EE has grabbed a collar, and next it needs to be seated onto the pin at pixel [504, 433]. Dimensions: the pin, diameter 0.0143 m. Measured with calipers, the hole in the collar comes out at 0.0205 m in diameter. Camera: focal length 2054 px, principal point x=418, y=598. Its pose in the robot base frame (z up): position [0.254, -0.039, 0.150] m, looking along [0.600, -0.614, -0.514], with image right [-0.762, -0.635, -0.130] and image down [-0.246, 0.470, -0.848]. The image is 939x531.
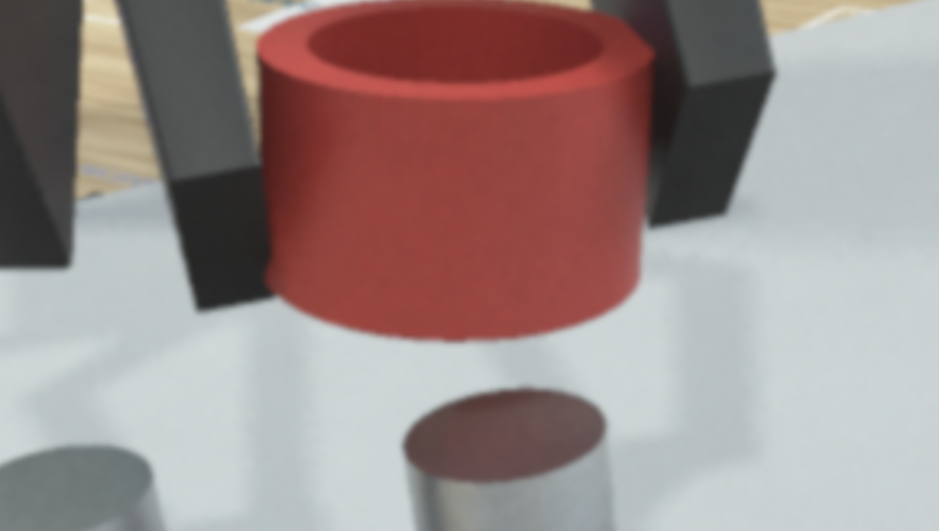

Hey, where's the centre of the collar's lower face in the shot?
x=451, y=271

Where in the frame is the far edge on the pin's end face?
x=497, y=389

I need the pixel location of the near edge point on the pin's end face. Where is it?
x=510, y=481

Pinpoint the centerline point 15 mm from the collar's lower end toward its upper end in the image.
x=454, y=66

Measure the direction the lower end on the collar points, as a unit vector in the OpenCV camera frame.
[-0.01, 0.87, 0.49]

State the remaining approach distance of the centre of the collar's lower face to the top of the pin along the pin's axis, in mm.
7.0 mm

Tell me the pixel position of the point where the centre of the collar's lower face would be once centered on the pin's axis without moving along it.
x=492, y=340

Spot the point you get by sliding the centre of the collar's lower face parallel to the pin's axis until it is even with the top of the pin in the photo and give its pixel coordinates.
x=463, y=359

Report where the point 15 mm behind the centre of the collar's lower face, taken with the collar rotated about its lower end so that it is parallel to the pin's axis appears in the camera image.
x=425, y=69

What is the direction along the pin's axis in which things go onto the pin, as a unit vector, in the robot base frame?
[0.00, 0.00, -1.00]

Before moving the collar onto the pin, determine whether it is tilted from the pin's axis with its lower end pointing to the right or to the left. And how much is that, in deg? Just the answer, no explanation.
Left, 8°

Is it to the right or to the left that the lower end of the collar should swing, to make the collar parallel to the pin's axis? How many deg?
Right, 8°

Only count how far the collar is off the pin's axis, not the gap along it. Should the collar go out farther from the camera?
No

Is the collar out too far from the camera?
Yes

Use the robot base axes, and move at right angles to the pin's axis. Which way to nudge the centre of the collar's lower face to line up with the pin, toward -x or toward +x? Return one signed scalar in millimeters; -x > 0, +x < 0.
10.3
